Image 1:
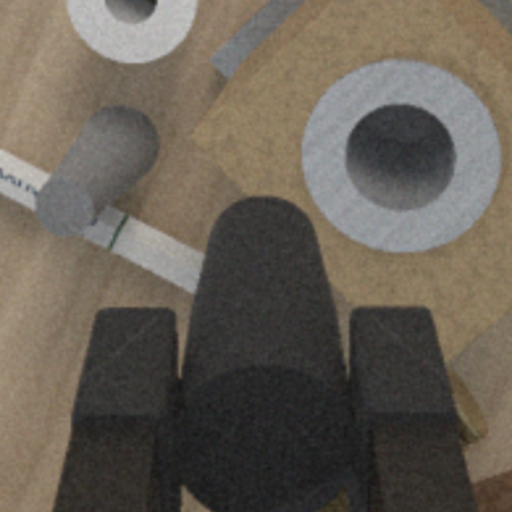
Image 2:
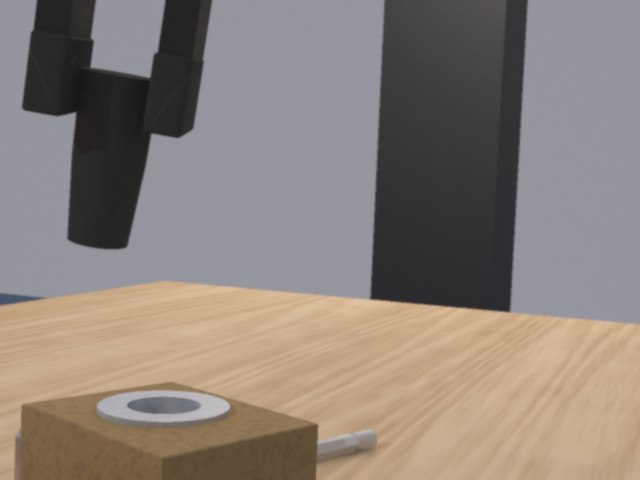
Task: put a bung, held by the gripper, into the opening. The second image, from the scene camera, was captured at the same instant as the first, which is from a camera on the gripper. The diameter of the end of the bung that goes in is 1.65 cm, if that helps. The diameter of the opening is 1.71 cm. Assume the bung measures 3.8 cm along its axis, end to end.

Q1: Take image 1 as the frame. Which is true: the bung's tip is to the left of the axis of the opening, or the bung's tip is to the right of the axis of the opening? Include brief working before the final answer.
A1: Tip at [263, 244], opening at [400, 157]
Gap along the axis ≈ 37.3 mm
Pushed straight in, it lands at [294, 157]
Its miss has a component of 103.8 px to the left
Scale that way ≈ 6.51 px/mm
Offset = 103.8 / 6.51 = 15.9 mm
Final answer: left
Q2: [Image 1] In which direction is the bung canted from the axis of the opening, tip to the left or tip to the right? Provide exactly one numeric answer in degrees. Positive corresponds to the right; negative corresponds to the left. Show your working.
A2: Tip at [263, 244]
30 mm back along its center line: [264, 392]
If it were straight, that would be at [223, 355]
The difference has a component of 46.6 px to the right
At about 10.08 px/mm, that's 46.6 / 10.08 = 4.6 mm
Its back end leans asin(4.6 / 30) = 9° that way, so its tip points to the left
Final answer: -9
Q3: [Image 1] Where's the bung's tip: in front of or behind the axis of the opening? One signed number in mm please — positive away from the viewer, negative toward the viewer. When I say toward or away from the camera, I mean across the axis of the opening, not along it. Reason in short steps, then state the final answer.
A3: Image 1: tip at [263, 244], opening at [400, 157]
Image 2: tip at [97, 241], opening at [164, 405]
Let g be the gap along the axis, d the offset away from image 1's camera, and s the offset to the right in image 1
s ≈ -15.9 mm
In image 1 it looks 11.9 mm out along the axis: 0.29 g + 0.95 d + 0.14 s = 11.9
In image 2 it looks 36.6 mm out along the axis: 0.97 g - 0.22 d - 0.07 s = 36.6
Solving: g = 37.4 mm, d = 3.5 mm
Final answer: +3.5
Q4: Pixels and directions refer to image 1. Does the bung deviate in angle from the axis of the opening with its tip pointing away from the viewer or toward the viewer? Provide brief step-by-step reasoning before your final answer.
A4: Tip at [263, 244]
30 mm back along its center line: [264, 392]
If it were straight, that would be at [223, 355]
The difference has a component of 28.9 px away from the viewer
At about 9.4 px/mm, that's 28.9 / 9.4 = 3.1 mm
Its back end leans asin(3.1 / 30) = 6° that way, so its tip points toward the viewer
Final answer: toward
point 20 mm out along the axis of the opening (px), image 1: [397, 200]
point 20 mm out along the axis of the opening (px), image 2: [167, 319]
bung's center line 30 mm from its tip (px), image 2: [116, 111]
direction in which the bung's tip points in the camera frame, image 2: [-0.18, 0.97, 0.18]
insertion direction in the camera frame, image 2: [-0.04, 1.00, 0.06]
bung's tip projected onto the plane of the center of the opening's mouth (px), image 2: [92, 403]
